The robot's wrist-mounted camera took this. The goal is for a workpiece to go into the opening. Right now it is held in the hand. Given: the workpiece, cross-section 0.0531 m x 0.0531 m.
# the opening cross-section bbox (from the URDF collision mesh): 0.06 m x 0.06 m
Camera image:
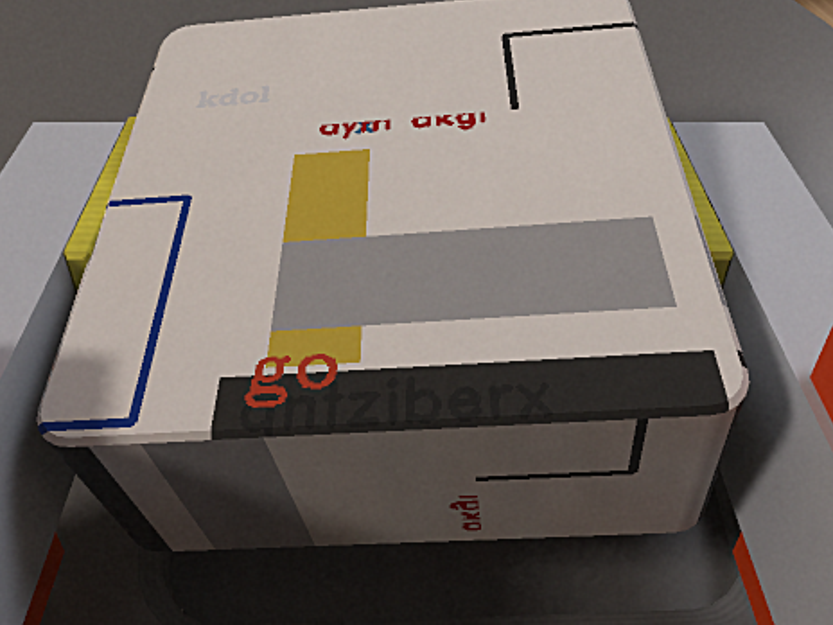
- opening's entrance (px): x=440, y=333
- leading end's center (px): x=409, y=303
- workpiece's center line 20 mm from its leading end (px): x=386, y=176
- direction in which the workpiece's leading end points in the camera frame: [0.11, 0.69, 0.72]
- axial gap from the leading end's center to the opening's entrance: 7.2 mm
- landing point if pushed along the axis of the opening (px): x=408, y=332

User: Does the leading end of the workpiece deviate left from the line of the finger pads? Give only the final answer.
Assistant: no

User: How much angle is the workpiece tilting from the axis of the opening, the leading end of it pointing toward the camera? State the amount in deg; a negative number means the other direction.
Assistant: +7

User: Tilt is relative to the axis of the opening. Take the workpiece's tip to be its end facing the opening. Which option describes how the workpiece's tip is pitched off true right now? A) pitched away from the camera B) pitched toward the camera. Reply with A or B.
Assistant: B

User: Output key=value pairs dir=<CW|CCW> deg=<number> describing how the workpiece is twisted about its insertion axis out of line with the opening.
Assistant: dir=CW deg=2

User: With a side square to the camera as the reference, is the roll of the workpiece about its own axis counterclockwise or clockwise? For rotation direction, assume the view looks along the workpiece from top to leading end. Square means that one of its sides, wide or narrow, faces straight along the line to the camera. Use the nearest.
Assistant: clockwise

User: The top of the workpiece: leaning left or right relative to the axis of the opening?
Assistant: left

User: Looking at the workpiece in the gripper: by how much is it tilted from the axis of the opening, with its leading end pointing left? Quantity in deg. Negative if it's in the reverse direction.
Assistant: -7
